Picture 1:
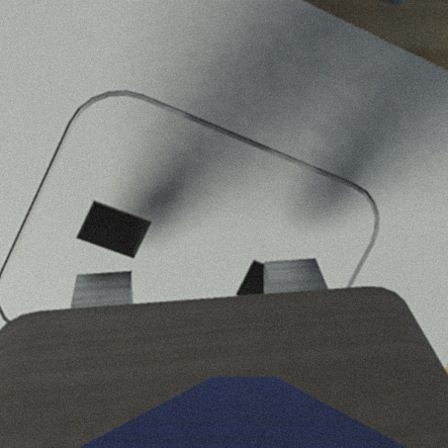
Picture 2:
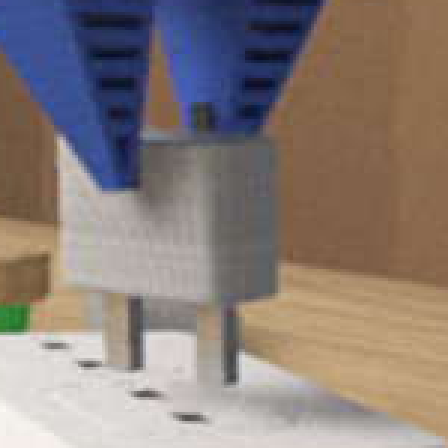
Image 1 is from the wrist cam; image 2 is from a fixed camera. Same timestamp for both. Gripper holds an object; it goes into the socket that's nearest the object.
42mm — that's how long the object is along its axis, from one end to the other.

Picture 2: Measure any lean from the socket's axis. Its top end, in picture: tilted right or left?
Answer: left

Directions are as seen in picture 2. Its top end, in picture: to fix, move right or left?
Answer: right

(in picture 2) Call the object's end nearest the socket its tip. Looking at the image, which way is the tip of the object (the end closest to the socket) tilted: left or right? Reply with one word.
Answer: right

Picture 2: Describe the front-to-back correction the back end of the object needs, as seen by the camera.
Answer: Leaning away from the camera
